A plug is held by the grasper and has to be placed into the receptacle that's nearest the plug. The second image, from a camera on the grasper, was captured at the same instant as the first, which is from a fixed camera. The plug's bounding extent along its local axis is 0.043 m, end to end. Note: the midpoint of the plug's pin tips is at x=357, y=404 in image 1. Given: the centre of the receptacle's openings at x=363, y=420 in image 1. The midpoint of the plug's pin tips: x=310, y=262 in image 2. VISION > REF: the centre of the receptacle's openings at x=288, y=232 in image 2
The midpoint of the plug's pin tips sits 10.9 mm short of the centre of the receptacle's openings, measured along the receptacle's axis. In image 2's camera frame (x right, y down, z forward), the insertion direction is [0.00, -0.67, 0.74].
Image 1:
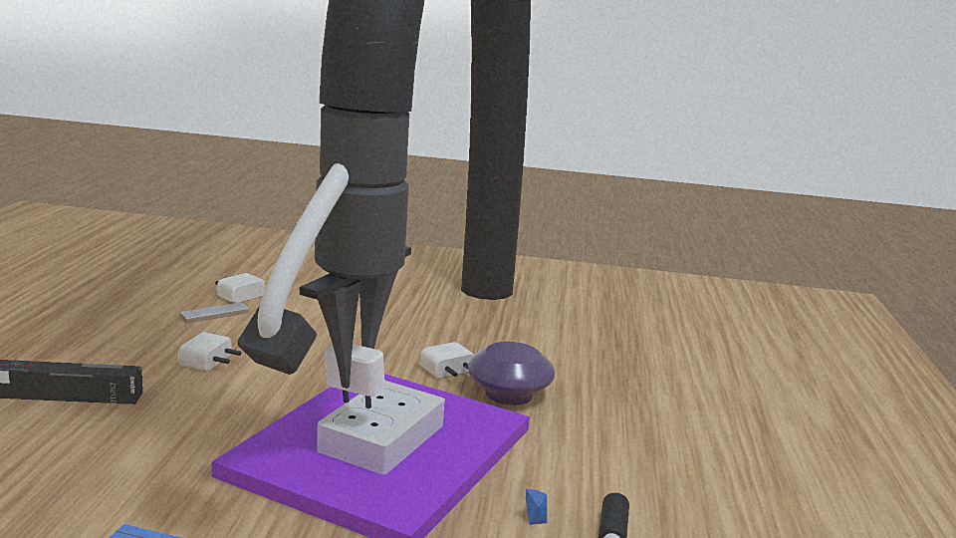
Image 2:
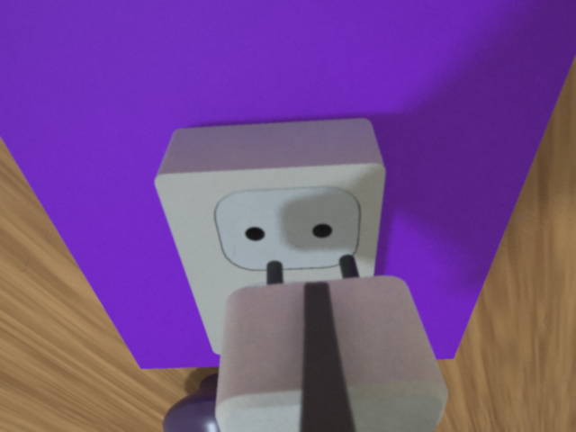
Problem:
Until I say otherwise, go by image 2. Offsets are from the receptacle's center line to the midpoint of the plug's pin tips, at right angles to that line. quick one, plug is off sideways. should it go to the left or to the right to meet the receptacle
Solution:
to the left
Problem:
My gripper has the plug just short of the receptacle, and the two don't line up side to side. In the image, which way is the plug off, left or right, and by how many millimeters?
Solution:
Right, 5.7 mm
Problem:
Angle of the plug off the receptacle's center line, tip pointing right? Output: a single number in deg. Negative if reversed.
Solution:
-3
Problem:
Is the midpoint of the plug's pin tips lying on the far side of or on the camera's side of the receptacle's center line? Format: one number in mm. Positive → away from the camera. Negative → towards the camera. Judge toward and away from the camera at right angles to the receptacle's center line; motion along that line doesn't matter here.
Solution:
0.4
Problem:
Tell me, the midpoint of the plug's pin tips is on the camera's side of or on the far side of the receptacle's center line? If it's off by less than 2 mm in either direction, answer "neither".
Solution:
neither
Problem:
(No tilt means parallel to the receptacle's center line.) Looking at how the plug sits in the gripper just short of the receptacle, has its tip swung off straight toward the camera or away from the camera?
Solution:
Its tip has swung 5° away from the camera.
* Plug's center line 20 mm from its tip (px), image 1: x=355, y=380
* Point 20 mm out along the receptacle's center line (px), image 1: x=364, y=395
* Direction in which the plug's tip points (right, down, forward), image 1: [0.01, 0.93, 0.38]
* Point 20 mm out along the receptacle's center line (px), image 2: x=288, y=289
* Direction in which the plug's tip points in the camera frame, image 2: [-0.05, -0.59, 0.80]
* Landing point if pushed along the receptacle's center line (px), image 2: x=308, y=233
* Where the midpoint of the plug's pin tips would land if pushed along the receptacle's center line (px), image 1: x=356, y=418
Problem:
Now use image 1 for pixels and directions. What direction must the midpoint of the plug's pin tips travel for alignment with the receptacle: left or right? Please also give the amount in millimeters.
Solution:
4.5 mm right
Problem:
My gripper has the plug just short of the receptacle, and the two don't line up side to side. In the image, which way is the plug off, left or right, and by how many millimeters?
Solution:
Left, 4.5 mm
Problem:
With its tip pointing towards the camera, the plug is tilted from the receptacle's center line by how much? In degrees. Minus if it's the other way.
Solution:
-3
